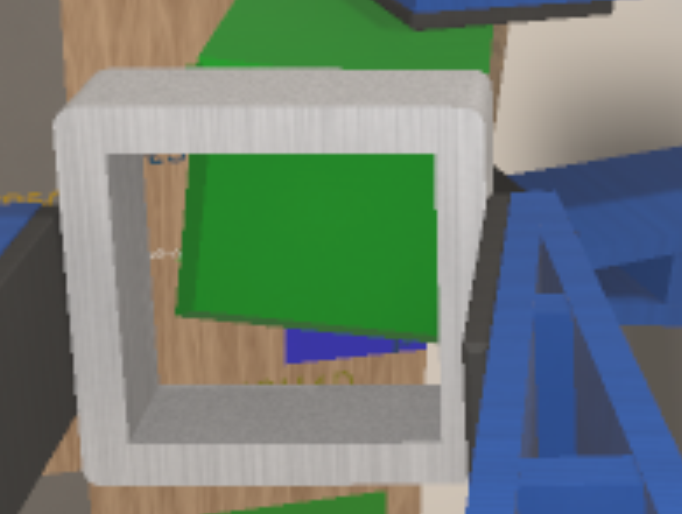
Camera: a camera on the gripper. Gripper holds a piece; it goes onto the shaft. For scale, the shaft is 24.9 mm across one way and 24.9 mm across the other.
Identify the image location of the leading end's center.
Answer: (299, 251)

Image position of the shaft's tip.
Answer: (325, 215)

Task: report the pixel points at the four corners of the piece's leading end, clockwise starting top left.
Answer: (88, 67), (492, 68), (496, 423), (117, 425)

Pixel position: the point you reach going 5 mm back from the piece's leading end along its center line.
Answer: (288, 279)

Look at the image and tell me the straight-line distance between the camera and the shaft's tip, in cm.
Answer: 13.8 cm

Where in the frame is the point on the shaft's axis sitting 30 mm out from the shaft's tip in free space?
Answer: (263, 413)

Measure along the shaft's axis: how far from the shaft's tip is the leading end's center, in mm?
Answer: 0.8 mm

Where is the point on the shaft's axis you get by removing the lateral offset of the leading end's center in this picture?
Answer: (324, 219)

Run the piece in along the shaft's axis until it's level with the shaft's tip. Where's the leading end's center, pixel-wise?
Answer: (301, 246)

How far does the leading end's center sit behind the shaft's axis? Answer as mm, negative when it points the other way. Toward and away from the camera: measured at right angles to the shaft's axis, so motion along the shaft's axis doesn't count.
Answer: 3.5

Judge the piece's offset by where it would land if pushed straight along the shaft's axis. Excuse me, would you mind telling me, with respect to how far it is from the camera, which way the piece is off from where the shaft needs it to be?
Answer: Too far from the camera

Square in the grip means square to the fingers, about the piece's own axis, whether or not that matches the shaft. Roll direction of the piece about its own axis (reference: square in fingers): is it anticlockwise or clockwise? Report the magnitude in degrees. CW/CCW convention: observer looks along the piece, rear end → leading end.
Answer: Clockwise, 1 degree

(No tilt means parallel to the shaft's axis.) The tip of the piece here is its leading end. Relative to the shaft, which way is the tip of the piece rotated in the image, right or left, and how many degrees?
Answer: Right, 2 degrees

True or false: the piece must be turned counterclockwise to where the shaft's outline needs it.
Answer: False

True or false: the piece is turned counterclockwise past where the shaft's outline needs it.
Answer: True
